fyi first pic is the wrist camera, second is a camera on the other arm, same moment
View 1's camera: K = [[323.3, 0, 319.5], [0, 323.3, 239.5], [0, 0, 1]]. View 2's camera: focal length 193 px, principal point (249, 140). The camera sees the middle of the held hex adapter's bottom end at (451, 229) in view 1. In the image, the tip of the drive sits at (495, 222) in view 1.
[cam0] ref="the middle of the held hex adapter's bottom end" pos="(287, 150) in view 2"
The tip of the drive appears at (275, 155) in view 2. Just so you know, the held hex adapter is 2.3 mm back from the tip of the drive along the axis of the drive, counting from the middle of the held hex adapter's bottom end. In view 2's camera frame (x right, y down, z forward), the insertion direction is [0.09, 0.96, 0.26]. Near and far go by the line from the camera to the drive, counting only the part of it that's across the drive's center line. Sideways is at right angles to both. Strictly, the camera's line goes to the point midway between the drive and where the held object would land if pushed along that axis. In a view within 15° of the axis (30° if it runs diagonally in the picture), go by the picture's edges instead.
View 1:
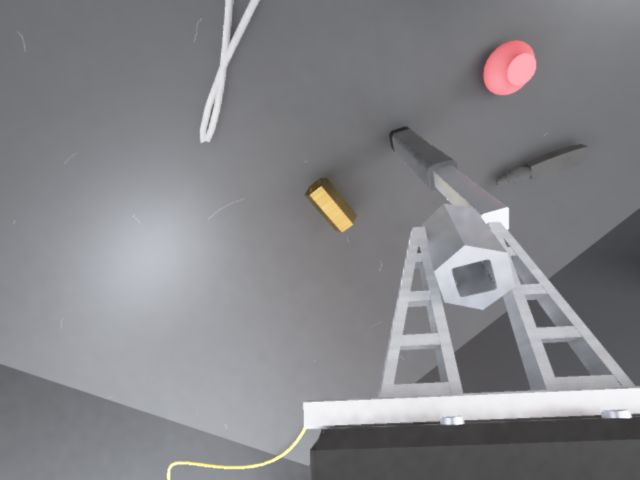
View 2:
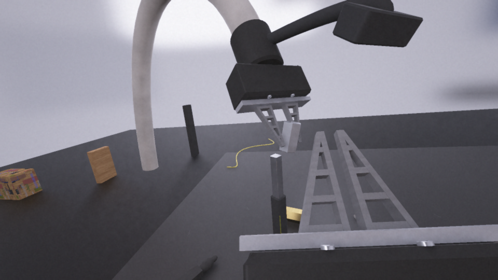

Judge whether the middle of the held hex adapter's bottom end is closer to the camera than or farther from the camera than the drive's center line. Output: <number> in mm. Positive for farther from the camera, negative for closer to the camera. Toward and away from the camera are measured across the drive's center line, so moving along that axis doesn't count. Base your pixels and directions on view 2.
10.6
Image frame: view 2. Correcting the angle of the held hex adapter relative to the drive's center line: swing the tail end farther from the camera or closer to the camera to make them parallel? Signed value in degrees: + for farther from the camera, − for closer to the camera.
-4
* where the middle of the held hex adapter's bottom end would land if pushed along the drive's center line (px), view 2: (287, 152)
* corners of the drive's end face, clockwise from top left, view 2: (269, 156), (275, 153), (281, 155), (276, 157)
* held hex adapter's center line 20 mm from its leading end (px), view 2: (290, 133)
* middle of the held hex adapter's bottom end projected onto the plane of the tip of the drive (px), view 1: (448, 226)
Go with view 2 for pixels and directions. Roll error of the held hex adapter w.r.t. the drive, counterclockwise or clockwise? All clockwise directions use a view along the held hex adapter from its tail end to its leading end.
counterclockwise
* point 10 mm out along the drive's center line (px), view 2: (275, 147)
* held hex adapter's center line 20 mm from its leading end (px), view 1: (463, 256)
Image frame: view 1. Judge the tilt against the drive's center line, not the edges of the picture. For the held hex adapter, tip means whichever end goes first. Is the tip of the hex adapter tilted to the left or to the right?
The tip is tilted to the right.
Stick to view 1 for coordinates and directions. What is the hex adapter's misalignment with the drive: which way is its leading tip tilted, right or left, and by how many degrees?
Right, 5 degrees
